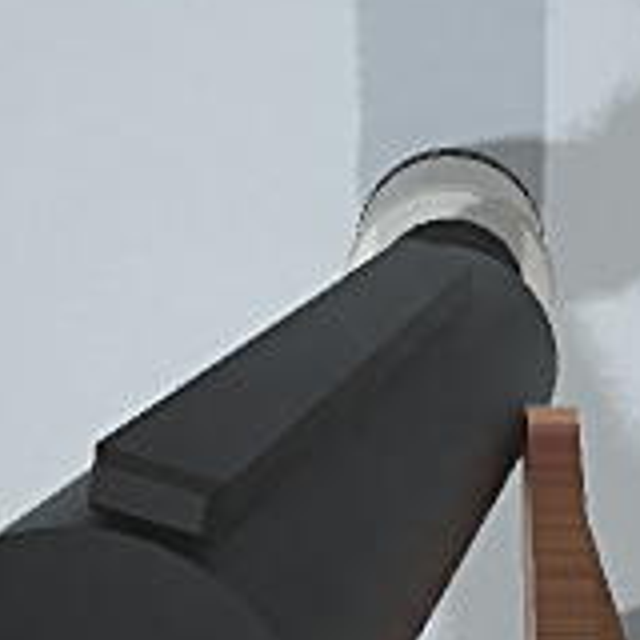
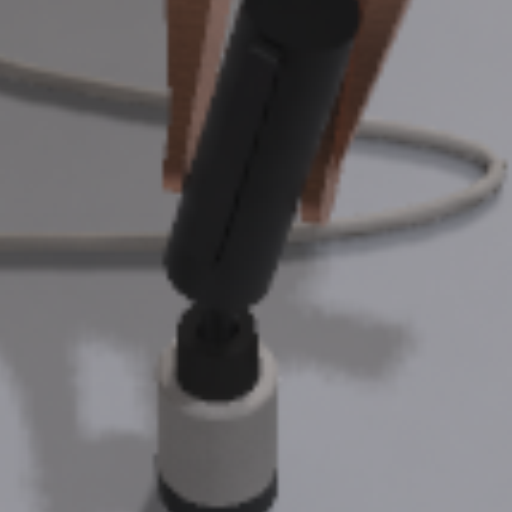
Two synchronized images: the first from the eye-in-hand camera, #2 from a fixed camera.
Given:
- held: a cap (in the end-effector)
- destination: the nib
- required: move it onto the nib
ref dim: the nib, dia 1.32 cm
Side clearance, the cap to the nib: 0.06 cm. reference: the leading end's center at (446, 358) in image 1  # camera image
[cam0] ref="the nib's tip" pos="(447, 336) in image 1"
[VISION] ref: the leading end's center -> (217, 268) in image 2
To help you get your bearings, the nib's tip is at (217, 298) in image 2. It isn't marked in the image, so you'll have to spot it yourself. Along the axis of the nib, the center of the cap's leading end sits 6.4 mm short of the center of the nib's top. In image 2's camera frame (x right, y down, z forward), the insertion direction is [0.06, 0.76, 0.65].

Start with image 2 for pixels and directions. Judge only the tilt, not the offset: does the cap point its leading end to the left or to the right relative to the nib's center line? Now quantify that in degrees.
left, 12°
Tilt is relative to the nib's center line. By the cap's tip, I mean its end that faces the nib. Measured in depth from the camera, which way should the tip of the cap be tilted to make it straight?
Toward the camera
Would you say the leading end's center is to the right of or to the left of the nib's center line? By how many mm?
right, 0.1 mm
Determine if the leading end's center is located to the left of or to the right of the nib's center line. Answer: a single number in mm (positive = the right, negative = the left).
0.1
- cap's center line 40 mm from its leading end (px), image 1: (255, 569)
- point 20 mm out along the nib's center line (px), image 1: (445, 410)
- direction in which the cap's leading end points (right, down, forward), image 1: [0.22, -0.34, 0.91]
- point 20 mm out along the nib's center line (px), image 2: (216, 203)
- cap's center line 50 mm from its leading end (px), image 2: (292, 36)
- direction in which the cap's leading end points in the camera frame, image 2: [-0.14, 0.70, 0.70]
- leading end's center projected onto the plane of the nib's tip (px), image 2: (217, 298)
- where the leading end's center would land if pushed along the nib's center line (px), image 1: (447, 337)
